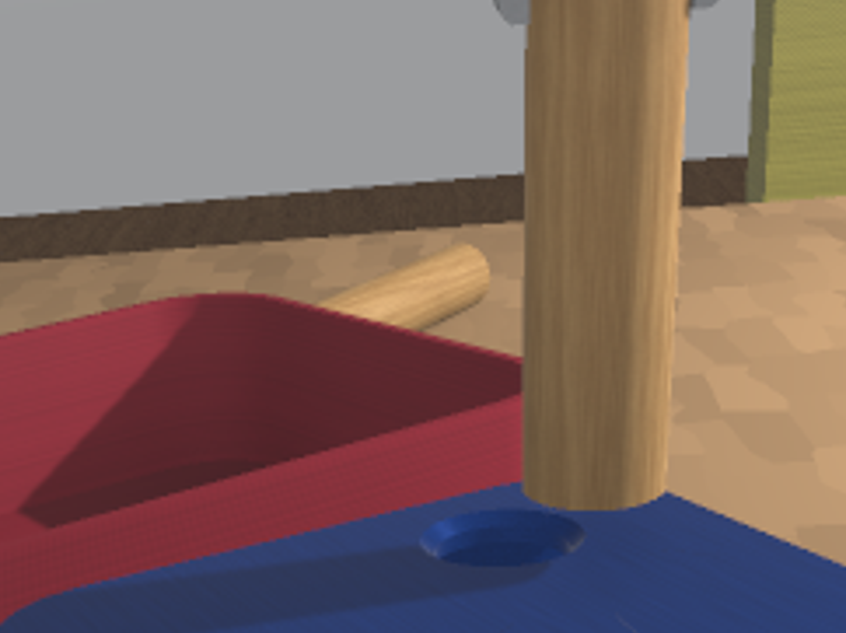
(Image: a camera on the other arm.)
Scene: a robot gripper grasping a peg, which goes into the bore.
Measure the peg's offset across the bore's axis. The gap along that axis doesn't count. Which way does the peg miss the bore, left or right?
right
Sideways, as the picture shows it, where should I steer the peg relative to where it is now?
Further left
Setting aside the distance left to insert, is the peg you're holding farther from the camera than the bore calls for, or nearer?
Nearer
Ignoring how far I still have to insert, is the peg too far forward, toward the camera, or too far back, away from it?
It's too far forward.
